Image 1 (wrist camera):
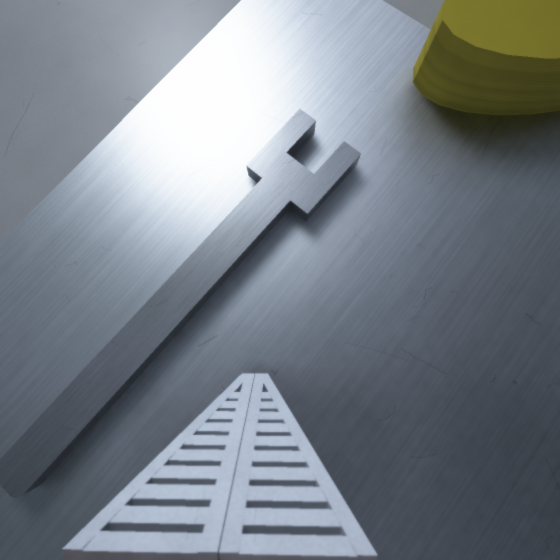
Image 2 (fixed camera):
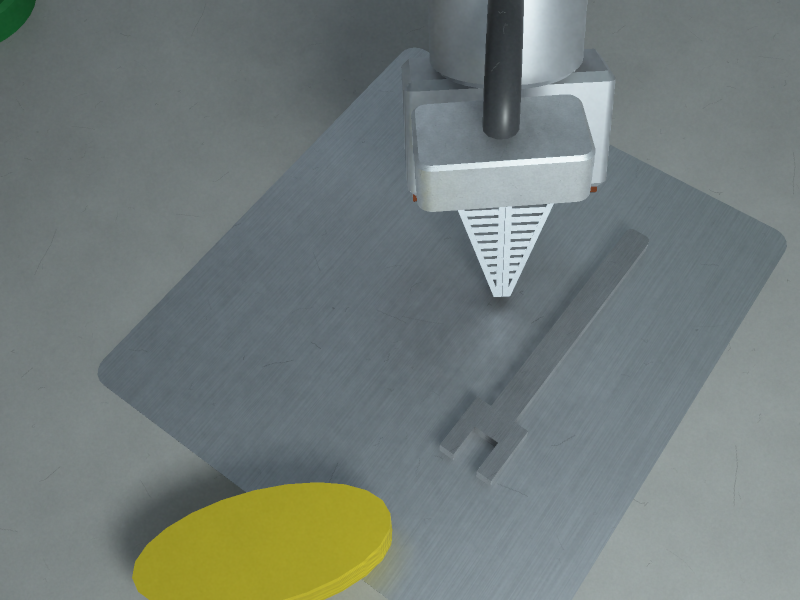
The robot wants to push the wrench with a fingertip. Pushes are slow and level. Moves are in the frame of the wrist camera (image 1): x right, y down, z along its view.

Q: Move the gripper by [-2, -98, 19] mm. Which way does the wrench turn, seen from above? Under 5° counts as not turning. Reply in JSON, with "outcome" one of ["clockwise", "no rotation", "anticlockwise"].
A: {"outcome": "anticlockwise"}

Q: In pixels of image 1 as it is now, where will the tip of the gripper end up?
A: [253, 122]
